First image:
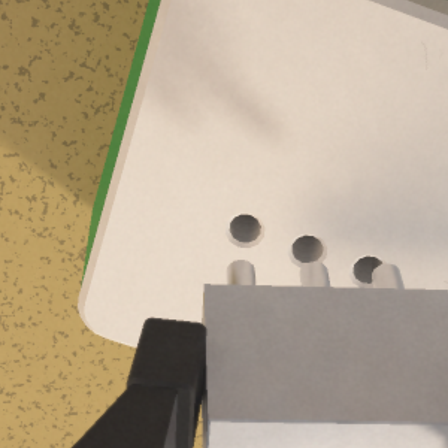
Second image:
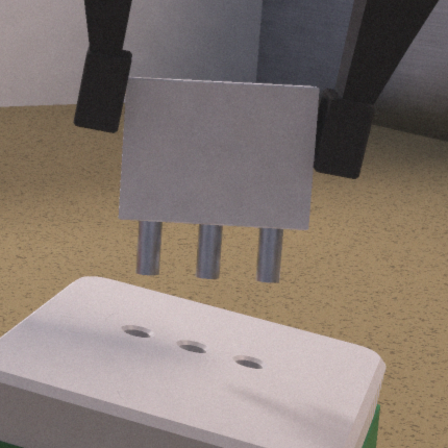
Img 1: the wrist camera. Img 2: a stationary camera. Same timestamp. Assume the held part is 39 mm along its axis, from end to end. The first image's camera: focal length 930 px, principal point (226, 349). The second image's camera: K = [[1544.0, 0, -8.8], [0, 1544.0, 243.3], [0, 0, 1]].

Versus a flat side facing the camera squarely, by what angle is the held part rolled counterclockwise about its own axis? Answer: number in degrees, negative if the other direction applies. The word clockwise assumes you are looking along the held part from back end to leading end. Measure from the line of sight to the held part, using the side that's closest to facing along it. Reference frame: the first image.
-15
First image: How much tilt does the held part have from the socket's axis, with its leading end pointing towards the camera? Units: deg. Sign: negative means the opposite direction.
9
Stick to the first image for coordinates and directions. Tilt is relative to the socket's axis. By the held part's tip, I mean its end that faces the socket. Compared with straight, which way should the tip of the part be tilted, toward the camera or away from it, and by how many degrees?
Away from the camera, 9°
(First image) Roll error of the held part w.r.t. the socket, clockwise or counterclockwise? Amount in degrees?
Counterclockwise, 14°
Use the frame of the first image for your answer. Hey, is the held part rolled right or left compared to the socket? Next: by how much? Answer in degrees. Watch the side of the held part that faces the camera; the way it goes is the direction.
Left, 14°
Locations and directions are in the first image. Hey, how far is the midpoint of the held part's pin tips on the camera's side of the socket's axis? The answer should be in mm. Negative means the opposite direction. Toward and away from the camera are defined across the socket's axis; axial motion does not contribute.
4.9
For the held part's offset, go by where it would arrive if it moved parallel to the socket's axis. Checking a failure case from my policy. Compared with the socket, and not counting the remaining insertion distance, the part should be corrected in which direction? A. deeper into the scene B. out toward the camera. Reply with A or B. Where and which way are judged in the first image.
A
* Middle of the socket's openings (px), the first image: (307, 251)
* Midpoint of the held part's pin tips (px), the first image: (313, 273)
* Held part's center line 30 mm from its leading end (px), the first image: (336, 405)
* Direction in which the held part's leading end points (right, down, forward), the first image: [-0.04, -0.68, 0.73]
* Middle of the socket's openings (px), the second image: (193, 346)
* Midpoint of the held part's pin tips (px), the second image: (207, 277)
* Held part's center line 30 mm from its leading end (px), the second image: (217, 127)
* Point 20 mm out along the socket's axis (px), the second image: (213, 254)
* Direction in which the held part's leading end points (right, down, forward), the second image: [-0.05, 0.99, 0.13]
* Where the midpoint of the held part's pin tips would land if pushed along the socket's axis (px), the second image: (190, 353)
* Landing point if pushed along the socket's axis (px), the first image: (314, 226)
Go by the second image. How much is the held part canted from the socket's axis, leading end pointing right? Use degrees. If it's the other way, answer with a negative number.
8
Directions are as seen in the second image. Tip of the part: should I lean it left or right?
Left.
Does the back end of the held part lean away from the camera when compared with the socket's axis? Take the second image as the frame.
Yes
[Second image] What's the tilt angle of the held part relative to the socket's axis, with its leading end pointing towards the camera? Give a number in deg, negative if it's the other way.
7
